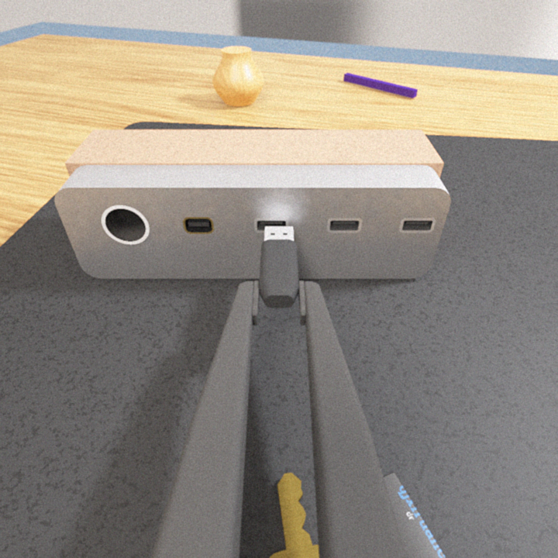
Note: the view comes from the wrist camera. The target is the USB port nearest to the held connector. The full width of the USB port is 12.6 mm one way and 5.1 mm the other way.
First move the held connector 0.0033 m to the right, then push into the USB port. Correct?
Not yet. That move goes the wrong way. Move the held connector 0.0033 m to the left. Then guide it straight in.
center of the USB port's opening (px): (271, 225)
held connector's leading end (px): (279, 230)
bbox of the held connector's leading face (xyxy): [264, 226, 293, 234]
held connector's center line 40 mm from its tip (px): (279, 294)
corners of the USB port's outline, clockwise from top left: (256, 220), (285, 220), (285, 230), (257, 230)
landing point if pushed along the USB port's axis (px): (279, 226)
